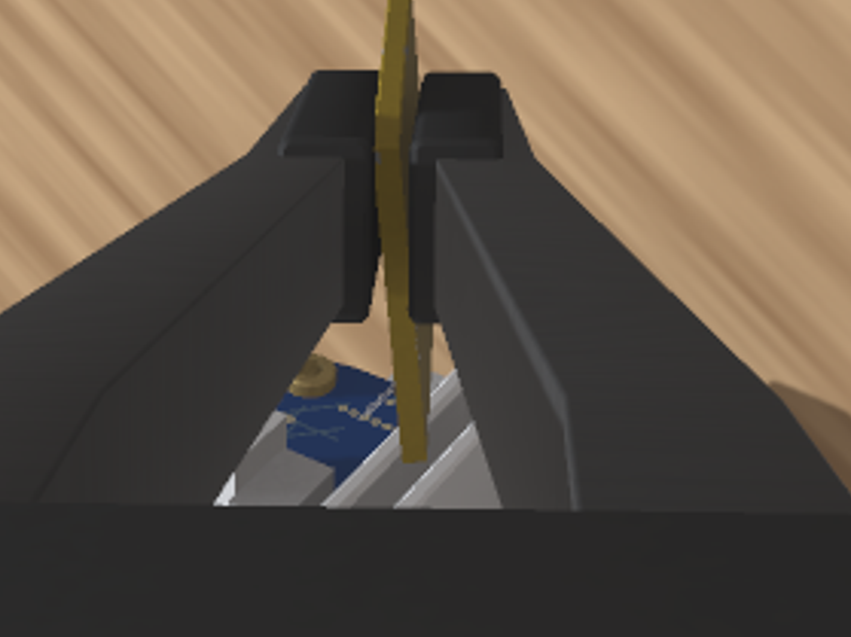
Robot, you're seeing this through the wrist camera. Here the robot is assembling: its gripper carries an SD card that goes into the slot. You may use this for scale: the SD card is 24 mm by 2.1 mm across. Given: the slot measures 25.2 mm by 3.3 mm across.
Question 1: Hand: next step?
Tilt the SD card's rear end 6° right and 4° to the far side, pivoting on its leading end. Twist it 29° clockwise, as seen from its rear end. Move the SD card 1.1 mm right and 3.7 mm to the far side. Then slide it straight in.
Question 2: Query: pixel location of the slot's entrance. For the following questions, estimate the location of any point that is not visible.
(429, 441)
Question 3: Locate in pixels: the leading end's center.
(420, 367)
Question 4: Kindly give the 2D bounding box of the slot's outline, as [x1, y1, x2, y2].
[339, 365, 509, 526]
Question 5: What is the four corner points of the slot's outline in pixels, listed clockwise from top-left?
(480, 365), (509, 376), (370, 526), (339, 512)
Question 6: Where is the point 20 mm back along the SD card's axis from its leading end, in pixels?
(403, 183)
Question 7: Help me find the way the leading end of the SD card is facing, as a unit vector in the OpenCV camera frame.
[0.05, 0.90, 0.43]
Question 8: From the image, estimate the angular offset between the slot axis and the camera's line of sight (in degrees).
52
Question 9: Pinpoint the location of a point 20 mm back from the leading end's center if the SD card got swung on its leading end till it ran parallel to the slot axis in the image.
(426, 173)
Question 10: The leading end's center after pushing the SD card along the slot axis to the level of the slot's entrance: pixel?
(416, 466)
